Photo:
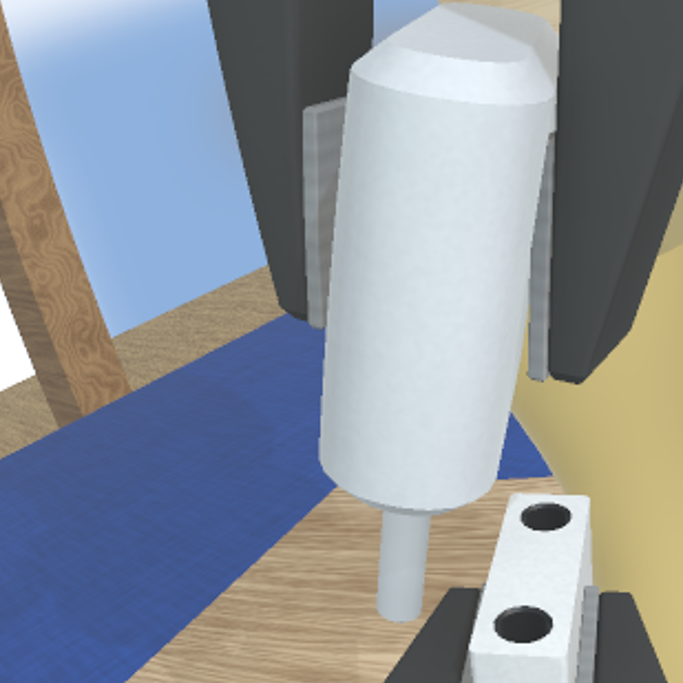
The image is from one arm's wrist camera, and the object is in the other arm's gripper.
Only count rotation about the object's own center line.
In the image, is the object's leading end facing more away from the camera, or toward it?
Away

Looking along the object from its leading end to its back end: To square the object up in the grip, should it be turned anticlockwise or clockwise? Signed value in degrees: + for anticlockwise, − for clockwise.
20

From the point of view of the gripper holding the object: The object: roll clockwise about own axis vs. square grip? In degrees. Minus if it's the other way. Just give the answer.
-20
